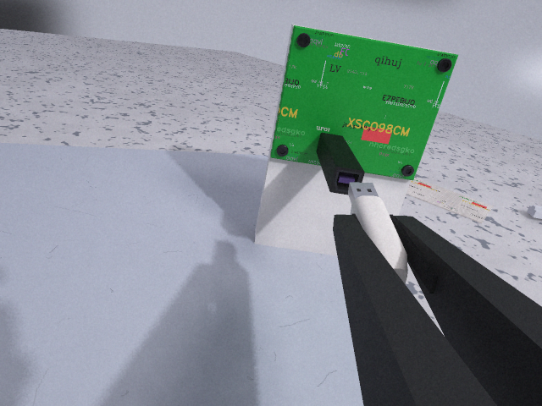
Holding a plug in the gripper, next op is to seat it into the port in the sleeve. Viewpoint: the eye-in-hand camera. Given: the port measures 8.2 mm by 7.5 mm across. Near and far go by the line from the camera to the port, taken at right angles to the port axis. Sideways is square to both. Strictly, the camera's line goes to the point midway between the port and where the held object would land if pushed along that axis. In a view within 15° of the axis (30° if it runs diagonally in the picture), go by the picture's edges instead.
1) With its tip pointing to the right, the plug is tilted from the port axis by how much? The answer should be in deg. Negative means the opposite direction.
4
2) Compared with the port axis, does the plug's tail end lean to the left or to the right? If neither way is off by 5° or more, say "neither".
neither
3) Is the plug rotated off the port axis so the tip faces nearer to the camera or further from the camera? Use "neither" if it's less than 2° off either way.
nearer
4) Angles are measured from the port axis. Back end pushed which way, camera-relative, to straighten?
Toward the camera.
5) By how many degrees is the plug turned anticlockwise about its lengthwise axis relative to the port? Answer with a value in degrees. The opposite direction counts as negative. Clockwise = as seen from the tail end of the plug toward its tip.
8
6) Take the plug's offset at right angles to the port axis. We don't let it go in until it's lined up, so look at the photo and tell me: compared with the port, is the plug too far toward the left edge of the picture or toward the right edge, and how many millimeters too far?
Toward the right edge, 3 mm
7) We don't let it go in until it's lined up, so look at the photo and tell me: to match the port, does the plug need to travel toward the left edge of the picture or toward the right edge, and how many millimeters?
Toward the left edge, 3 mm
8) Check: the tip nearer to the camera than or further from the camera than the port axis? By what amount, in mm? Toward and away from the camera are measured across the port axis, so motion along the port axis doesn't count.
nearer, 4 mm
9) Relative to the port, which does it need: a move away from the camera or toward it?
away
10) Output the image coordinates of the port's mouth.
(346, 181)
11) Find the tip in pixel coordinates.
(359, 191)
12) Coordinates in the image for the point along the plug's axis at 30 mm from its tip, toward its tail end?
(378, 243)
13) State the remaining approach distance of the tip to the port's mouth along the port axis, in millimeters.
19 mm
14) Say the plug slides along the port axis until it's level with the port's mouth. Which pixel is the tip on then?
(349, 171)
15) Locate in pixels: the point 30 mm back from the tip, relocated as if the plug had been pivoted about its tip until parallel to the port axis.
(381, 234)
